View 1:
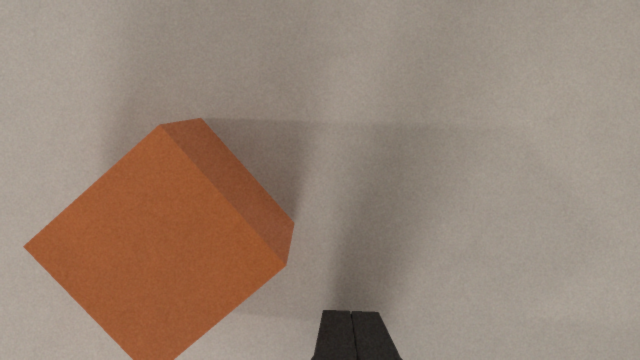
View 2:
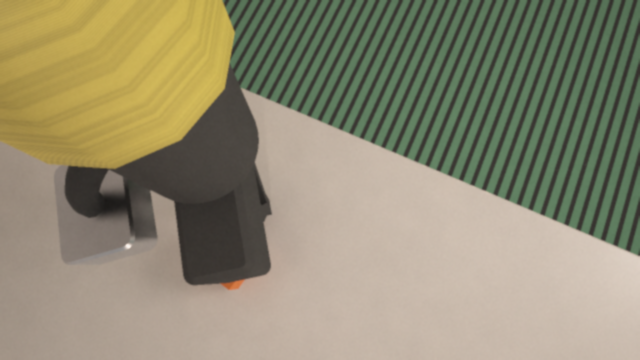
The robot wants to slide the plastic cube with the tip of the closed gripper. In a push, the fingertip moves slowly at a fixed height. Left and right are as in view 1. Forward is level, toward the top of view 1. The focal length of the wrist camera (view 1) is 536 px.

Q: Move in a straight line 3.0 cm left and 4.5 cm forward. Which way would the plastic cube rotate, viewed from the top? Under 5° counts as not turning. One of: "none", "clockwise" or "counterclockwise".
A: counterclockwise
